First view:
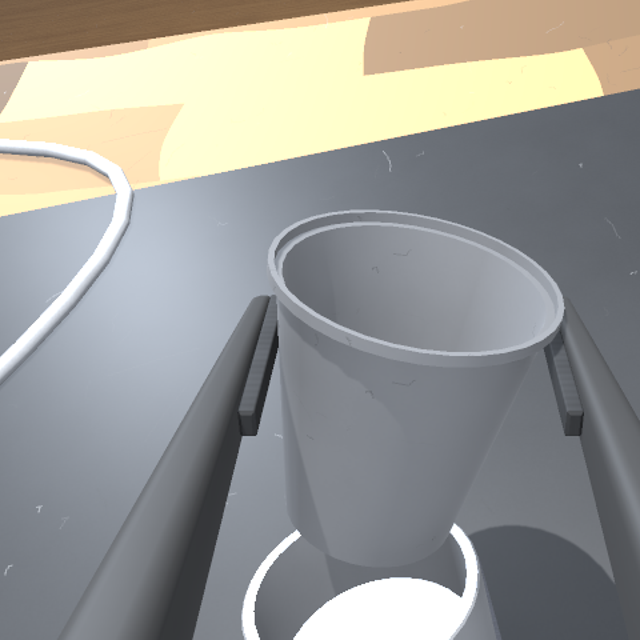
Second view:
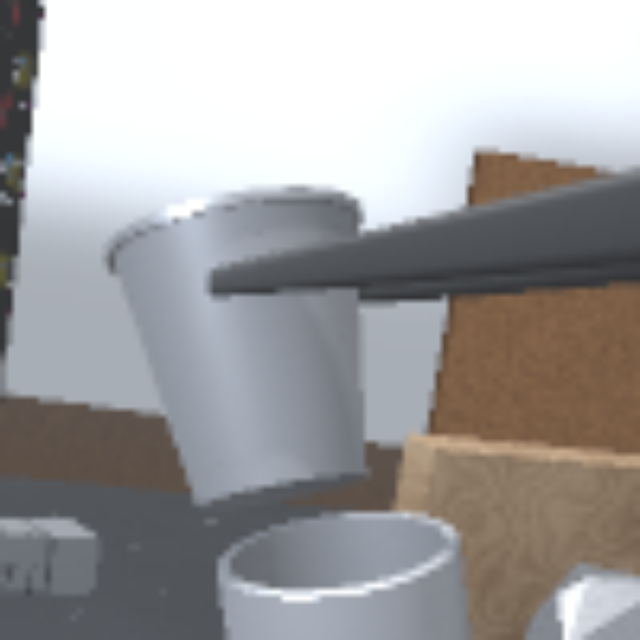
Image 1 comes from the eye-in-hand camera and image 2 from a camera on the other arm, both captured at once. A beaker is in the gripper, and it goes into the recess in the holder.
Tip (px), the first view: [369, 504]
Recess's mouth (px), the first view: [359, 584]
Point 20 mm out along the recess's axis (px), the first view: [334, 504]
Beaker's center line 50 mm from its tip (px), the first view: [417, 273]
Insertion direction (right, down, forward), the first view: [0.20, 0.87, 0.45]
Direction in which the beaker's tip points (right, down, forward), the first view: [-0.18, 0.87, 0.45]
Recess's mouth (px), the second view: [337, 549]
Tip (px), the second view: [282, 492]
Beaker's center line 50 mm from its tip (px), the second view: [233, 234]
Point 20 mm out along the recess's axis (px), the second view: [324, 447]
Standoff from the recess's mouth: 11.6 mm
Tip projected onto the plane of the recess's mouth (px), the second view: [290, 551]
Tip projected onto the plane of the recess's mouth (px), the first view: [382, 548]

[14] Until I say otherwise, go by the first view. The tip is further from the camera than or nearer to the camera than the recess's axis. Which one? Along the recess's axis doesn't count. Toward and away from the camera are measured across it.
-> Further

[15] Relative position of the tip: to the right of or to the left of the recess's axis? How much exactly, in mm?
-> Right, 6.1 mm

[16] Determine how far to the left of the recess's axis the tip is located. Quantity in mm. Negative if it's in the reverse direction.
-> -6.1

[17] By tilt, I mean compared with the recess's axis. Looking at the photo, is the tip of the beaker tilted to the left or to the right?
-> To the left.

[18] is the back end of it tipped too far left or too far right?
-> right

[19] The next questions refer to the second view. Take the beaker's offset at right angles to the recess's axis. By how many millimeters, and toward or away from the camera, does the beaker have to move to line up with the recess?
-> 3.1 mm toward the camera.

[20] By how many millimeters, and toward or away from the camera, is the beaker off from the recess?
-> 3.1 mm away from the camera.
